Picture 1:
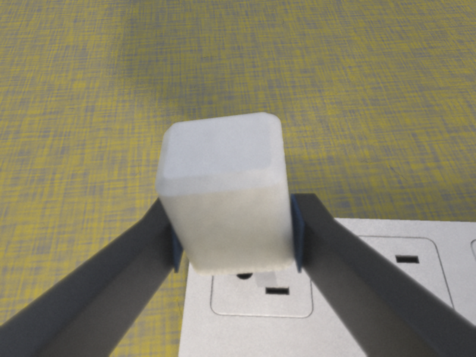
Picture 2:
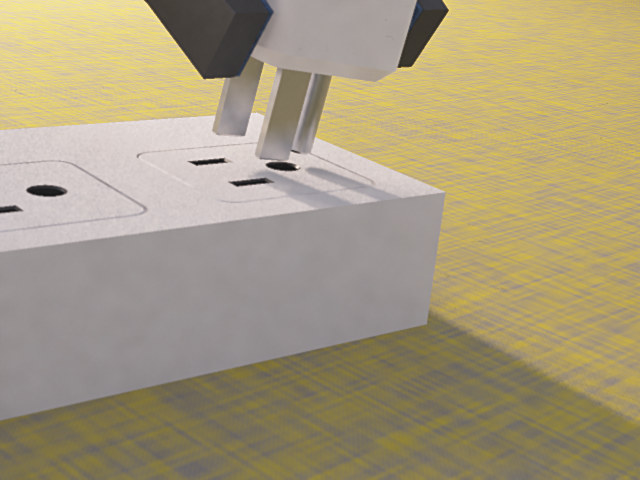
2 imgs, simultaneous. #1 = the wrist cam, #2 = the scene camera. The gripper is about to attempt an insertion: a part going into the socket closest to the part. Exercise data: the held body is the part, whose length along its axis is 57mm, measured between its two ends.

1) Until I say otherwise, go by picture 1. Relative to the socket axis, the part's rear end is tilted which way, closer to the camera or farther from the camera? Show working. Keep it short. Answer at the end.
If it were straight, the part would be seen about 26° from end-on
It's seen about 30° from end-on
Its rear end leans 30 - 26 = 4° farther from the camera, so its tip points closer to the camera
Answer: farther
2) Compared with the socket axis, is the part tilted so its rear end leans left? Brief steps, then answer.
Tip at x=251, y=268
50 mm back along its center line: x=223, y=164
If it were straight, that would be at x=256, y=174
The difference has a component of 33.9 px left
At about 4.22 px/mm, that's 33.9 / 4.22 = 8.0 mm
Its rear end leans asin(8.0 / 50) = 9° that way, so its tip points right
Answer: yes
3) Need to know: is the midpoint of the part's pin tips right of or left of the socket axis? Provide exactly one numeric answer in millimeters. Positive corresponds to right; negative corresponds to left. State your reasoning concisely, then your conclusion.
Tip at x=251, y=268, socket at x=261, y=271
Gap along the axis ≈ 3.1 mm
Pushed straight in, it lands at x=251, y=272
Its miss has a component of 10.5 px left
Scale that way ≈ 2.99 px/mm
Offset = 10.5 / 2.99 = 3.5 mm
Answer: -3.5
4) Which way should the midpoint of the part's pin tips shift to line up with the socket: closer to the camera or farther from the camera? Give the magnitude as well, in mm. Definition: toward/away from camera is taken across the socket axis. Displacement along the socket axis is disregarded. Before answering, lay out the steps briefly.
Picture 1: tip at x=251, y=268, socket at x=261, y=271
Picture 2: tip at x=272, y=149, socket at x=255, y=169
Let g be the gap along the axis, d the offset away from picture 1's camera, and s the offset to the right in picture 1
s ≈ -3.5 mm
In picture 1 it looks 0.6 mm out along the axis: 0.43 g + 0.9 d + 0.03 s = 0.6
In picture 2 it looks 3.7 mm out along the axis: 0.96 g - 0.23 d - 0.15 s = 3.7
Solving: g = 3.1 mm, d = -0.7 mm
Answer: 0.7 mm farther
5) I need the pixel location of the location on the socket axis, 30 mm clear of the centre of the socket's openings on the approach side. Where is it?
x=266, y=224
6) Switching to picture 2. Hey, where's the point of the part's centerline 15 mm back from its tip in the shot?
x=294, y=66
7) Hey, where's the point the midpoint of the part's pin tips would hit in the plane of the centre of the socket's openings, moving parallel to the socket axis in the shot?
x=270, y=166
